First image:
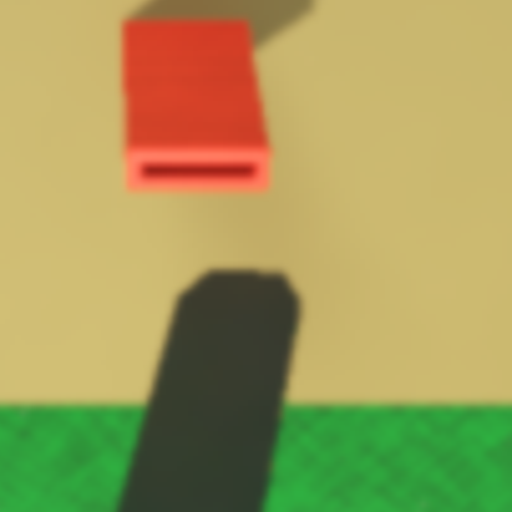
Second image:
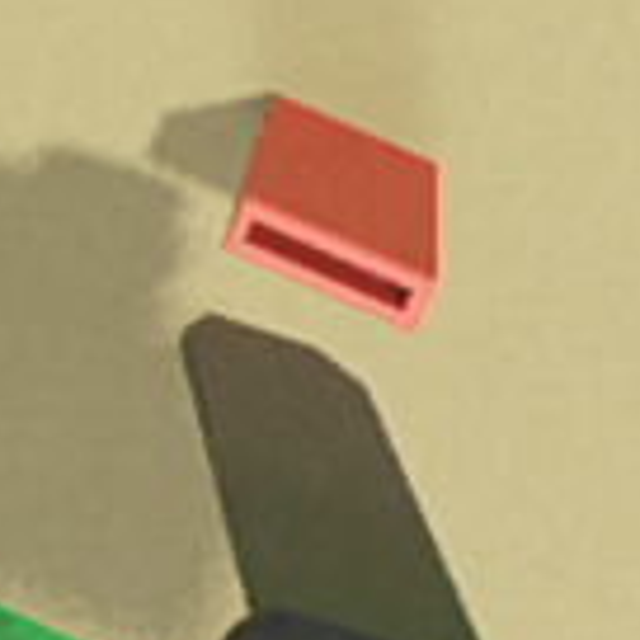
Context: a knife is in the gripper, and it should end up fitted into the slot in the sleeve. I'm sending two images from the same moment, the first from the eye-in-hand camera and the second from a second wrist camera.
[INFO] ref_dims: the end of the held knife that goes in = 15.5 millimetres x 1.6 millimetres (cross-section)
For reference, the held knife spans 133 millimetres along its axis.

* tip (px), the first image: (246, 272)
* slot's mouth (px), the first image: (198, 170)
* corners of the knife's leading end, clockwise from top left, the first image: (209, 268), (283, 270), (283, 276), (209, 274)
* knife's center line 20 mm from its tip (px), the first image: (226, 355)
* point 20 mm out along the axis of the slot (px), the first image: (204, 236)
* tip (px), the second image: (261, 333)
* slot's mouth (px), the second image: (328, 265)
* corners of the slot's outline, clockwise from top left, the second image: (252, 217), (414, 289), (404, 313), (242, 241)
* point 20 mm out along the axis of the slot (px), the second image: (318, 326)
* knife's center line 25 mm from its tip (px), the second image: (300, 442)
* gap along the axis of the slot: 29.6 mm
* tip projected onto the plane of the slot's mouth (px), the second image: (282, 242)
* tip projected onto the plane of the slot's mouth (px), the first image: (232, 172)
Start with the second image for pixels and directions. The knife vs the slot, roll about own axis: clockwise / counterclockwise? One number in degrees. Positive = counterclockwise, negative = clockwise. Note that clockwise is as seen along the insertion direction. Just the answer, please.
3
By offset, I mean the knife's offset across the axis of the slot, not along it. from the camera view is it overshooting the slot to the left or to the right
to the left
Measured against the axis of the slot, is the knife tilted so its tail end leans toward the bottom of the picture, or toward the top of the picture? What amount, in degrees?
2° down
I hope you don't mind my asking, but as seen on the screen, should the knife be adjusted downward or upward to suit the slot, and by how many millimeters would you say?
Downward, 2.1 mm
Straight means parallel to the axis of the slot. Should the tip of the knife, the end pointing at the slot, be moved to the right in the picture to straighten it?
Yes
